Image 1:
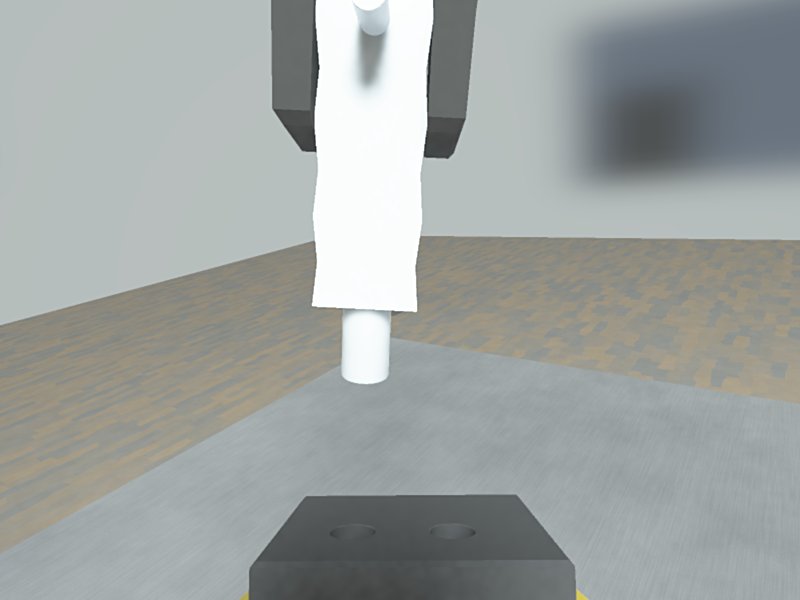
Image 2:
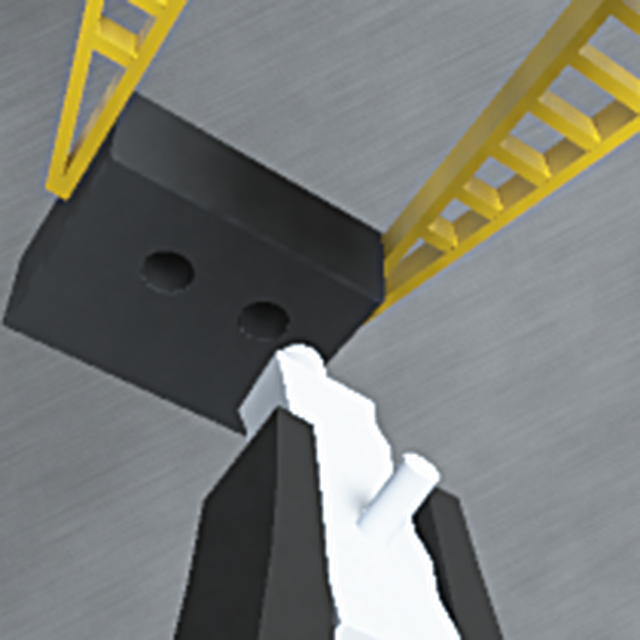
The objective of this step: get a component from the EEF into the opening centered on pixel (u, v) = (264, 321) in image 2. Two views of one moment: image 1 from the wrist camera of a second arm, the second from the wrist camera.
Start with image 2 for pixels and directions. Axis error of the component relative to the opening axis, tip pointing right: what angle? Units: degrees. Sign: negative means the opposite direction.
-7

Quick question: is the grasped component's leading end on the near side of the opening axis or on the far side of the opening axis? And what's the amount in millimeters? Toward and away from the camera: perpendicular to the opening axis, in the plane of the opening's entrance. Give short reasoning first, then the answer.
Image 2: tip at (296, 368), opening at (264, 321)
Image 1: tip at (364, 375), opening at (352, 531)
Let g be the gap along the axis, d the offset away from image 2's camera, and s the offset to the right in image 2
s ≈ 4.4 mm
In image 2 it looks 5.2 mm out along the axis: 0.65 g + 0.76 d - 0.02 s = 5.2
In image 1 it looks 18.7 mm out along the axis: 0.95 g + 0.27 d - 0.12 s = 18.7
Solving: g = 24.1 mm, d = -13.7 mm
=> Near side, 13.7 mm

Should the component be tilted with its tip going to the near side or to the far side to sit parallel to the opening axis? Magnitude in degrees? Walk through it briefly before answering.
If it were straight, the component would be seen about 43° from end-on
It's seen about 25° from end-on
Its back end leans 43 - 25 = 18° to the near side, so its tip points to the far side
=> Near side, 18°

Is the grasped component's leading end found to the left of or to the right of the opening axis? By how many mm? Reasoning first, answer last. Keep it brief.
Tip at (296, 368), opening at (264, 321)
Gap along the axis ≈ 24.0 mm
Pushed straight in, it lands at (300, 244)
Its miss has a component of 32.3 px right
Scale that way ≈ 7.39 px/mm
Offset = 32.3 / 7.39 = 4.4 mm
=> Right, 4.4 mm
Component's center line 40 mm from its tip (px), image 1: (376, 46)
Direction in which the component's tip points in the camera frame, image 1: [-0.05, 0.98, 0.22]
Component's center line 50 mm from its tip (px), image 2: (361, 623)
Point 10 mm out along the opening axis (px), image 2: (261, 370)
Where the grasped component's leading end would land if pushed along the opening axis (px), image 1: (365, 567)

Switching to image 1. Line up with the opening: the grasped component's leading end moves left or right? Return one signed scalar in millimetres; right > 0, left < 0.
-1.7
